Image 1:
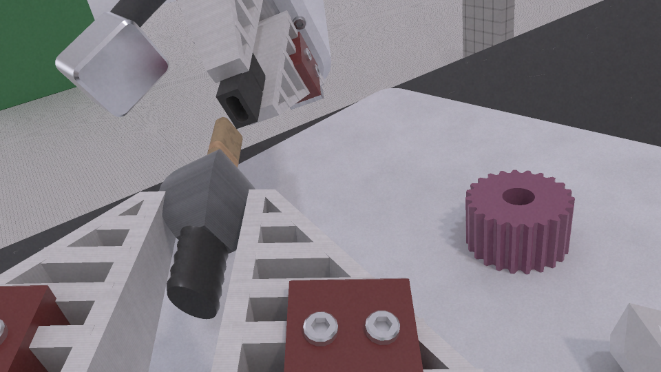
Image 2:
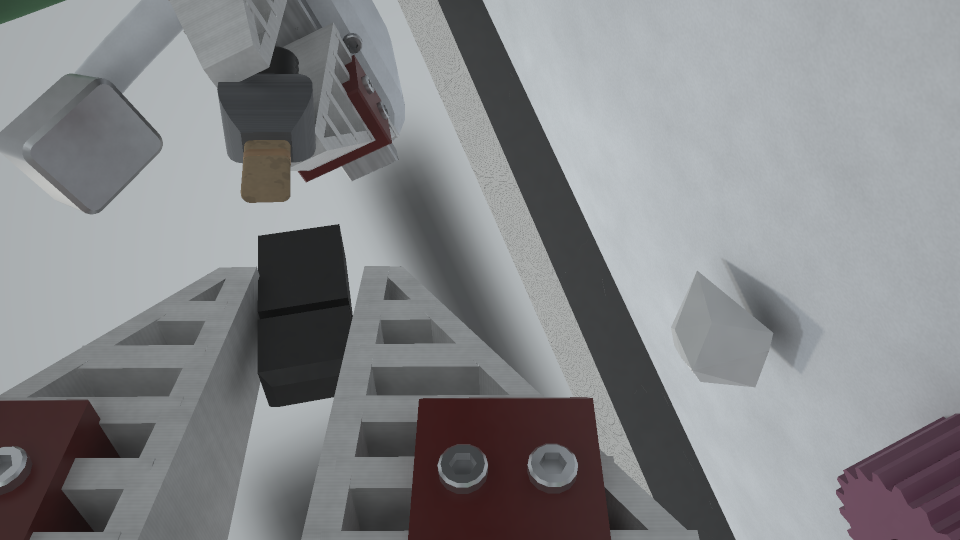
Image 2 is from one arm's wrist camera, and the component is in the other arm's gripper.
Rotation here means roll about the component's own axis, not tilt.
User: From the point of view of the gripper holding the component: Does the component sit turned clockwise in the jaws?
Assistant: No

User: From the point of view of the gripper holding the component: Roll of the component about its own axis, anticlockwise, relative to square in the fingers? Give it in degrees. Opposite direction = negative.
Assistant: 28

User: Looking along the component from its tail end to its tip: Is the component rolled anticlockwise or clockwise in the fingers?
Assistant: Anticlockwise
